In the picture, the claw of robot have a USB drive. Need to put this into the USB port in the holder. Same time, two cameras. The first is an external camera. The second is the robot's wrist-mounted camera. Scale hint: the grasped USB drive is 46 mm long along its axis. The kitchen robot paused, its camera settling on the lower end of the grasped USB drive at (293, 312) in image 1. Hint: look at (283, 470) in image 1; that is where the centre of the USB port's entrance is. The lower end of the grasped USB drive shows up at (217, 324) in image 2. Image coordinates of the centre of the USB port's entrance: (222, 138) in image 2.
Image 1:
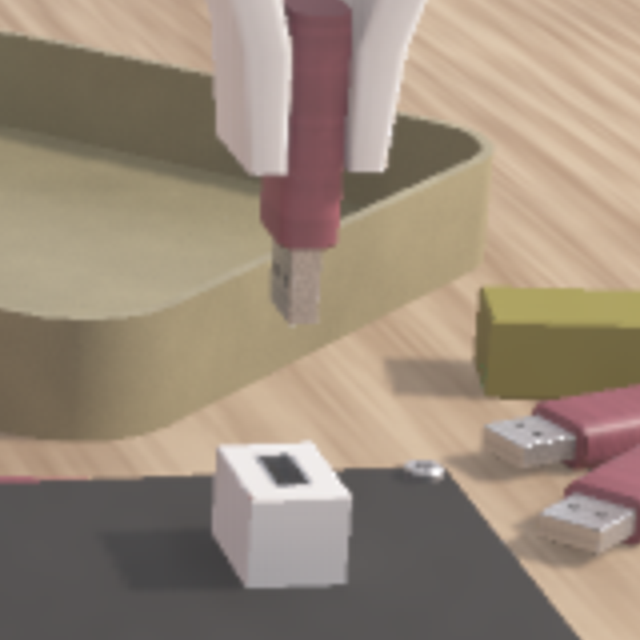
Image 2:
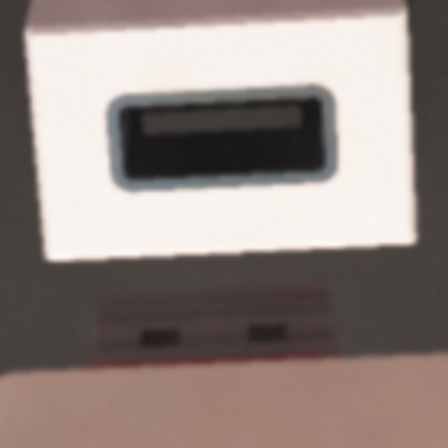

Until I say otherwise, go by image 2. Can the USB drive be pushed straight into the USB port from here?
Yes. It's lined up and straight, so slide it straight in.

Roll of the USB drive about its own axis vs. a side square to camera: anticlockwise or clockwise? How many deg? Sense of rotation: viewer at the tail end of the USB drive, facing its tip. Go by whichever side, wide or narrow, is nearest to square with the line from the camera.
4 degrees anticlockwise
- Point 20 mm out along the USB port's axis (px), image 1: (291, 344)
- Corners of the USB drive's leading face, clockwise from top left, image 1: (268, 299), (297, 298), (317, 324), (288, 325)
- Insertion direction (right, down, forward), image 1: [-0.03, 0.89, 0.46]
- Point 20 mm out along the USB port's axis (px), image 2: (220, 283)
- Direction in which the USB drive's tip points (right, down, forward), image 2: [0.05, -0.32, 0.95]
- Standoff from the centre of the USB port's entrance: 25.1 mm
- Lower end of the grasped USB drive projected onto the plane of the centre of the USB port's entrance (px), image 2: (220, 136)
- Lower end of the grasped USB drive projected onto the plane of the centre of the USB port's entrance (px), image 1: (282, 470)
